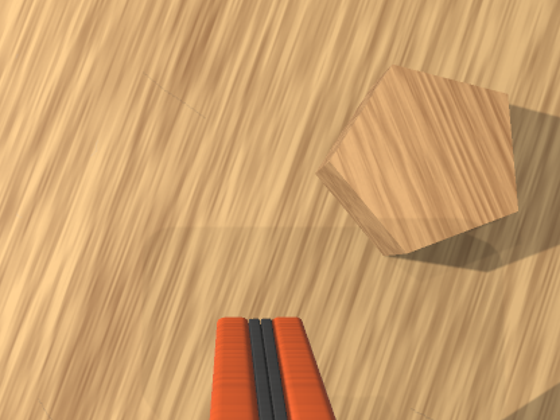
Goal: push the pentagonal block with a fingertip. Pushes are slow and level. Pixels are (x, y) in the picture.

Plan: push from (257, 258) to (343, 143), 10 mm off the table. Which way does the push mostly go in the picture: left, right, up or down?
up

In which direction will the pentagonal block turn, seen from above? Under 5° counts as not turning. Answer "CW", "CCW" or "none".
CW
